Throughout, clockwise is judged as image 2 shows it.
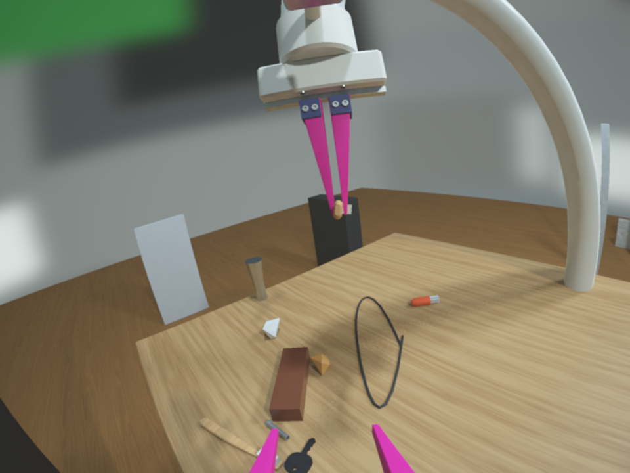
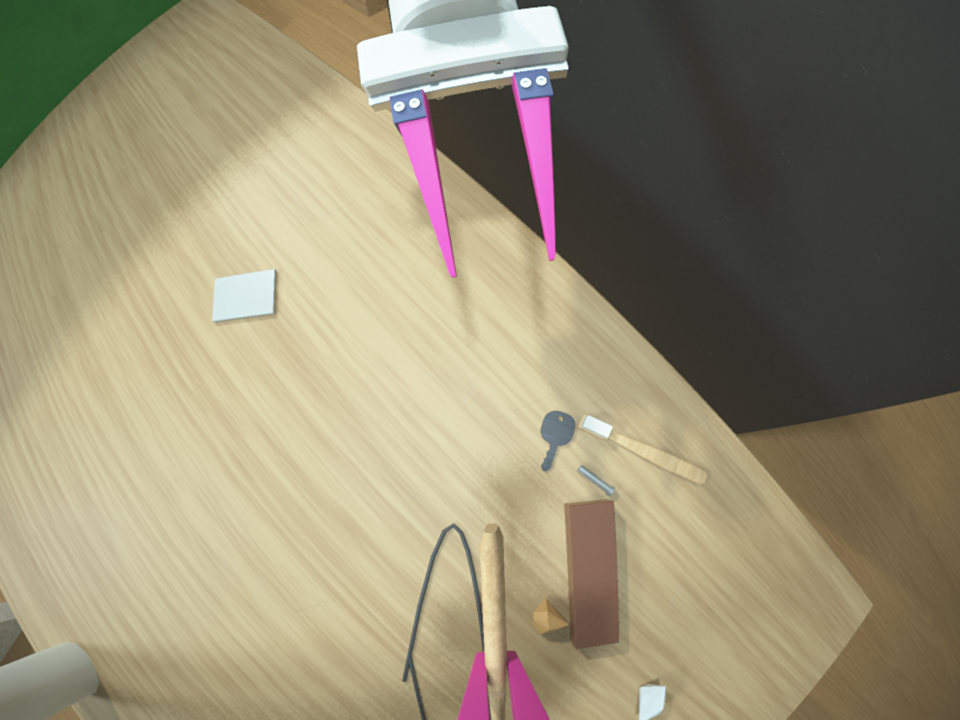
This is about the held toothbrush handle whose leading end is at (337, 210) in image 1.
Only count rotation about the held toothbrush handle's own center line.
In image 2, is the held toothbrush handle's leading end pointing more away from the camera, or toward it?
Toward
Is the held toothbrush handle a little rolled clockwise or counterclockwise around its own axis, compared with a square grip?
Clockwise
